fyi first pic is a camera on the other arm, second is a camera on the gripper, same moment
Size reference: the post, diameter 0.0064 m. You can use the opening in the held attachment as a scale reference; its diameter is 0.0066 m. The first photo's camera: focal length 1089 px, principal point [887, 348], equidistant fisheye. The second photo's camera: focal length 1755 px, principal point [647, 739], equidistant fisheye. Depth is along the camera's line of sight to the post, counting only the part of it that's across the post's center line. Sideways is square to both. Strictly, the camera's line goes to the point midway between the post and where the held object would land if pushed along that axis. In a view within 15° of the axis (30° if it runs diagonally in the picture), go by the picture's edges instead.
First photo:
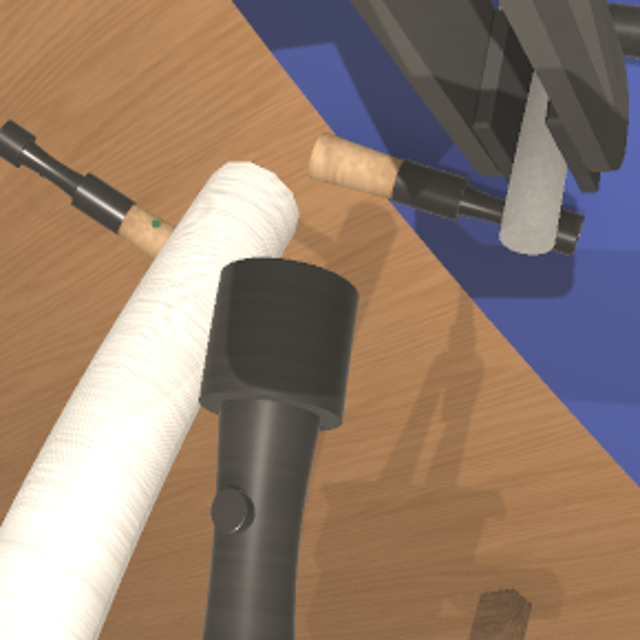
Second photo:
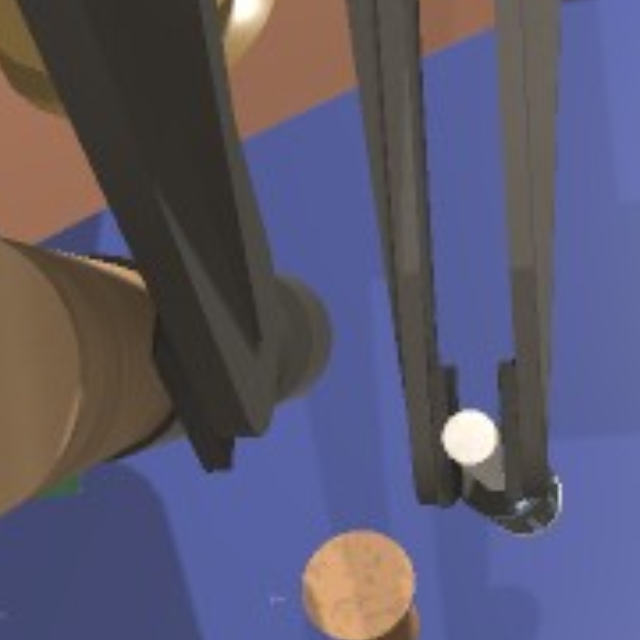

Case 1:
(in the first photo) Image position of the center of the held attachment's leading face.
[290, 284]
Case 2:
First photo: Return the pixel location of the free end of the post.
[526, 239]
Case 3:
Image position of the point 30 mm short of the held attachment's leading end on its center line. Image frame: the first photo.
[253, 576]
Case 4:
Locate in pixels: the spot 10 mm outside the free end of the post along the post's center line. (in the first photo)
[513, 318]
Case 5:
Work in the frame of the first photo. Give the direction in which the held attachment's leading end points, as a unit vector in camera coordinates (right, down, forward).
[-0.01, -0.95, 0.31]
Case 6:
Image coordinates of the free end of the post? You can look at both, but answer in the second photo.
[469, 437]
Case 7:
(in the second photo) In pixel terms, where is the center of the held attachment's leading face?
[266, 338]
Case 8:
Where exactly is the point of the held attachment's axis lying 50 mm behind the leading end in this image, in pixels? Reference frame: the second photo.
[155, 351]
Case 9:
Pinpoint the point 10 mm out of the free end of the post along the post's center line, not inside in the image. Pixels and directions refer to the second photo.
[462, 429]
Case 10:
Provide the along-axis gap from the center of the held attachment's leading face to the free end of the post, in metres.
0.012 m
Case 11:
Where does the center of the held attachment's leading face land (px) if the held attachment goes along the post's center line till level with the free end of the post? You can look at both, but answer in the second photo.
[285, 352]
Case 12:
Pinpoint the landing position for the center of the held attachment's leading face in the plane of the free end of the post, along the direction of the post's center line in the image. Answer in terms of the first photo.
[317, 188]
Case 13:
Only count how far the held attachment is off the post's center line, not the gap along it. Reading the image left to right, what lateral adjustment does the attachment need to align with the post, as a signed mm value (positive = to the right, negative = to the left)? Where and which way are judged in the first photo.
+24 mm
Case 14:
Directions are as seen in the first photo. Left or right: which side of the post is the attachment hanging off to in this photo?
left
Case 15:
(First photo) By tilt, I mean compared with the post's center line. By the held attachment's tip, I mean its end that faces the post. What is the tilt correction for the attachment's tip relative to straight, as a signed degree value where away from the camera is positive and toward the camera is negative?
+8°
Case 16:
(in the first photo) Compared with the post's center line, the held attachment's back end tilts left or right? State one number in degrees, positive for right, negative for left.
4
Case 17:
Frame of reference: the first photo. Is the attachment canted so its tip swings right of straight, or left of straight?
Left
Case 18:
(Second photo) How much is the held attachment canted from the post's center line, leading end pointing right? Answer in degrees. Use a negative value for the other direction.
0
